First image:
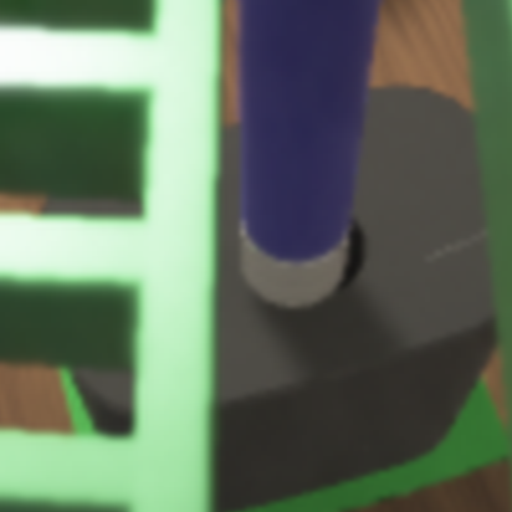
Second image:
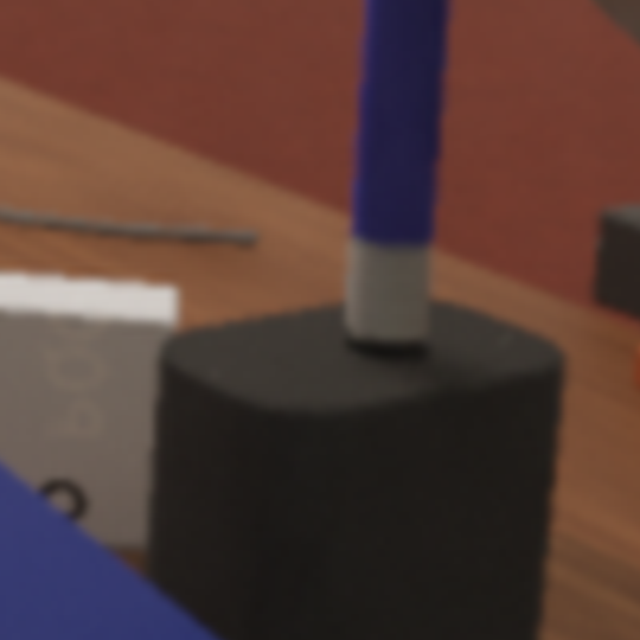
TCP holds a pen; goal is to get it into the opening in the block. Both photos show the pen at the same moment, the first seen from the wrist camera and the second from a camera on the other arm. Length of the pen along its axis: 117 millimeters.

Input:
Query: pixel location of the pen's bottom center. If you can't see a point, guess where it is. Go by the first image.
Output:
(293, 265)

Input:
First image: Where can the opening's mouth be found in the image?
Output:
(313, 247)

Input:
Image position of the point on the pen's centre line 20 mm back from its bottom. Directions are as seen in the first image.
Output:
(298, 172)

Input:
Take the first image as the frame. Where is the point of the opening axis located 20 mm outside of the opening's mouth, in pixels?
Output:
(323, 160)

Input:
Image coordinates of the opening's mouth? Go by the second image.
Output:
(388, 346)

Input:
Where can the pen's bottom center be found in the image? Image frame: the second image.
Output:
(385, 335)

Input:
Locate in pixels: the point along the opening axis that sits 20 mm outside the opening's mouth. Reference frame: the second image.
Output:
(402, 180)

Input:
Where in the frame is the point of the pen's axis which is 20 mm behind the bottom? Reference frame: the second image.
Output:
(396, 164)

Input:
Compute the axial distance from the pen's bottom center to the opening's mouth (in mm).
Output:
2.5

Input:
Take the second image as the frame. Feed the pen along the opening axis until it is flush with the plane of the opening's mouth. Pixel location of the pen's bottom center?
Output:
(383, 355)

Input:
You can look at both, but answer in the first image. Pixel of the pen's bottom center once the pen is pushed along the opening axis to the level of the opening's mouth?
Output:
(292, 274)

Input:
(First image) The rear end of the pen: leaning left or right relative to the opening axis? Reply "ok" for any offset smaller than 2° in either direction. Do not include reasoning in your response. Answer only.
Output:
ok

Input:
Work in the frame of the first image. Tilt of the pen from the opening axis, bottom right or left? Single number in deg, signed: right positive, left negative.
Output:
0

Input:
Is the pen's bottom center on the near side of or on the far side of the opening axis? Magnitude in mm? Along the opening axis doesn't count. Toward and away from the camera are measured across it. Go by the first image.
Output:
3.0 mm to the near side
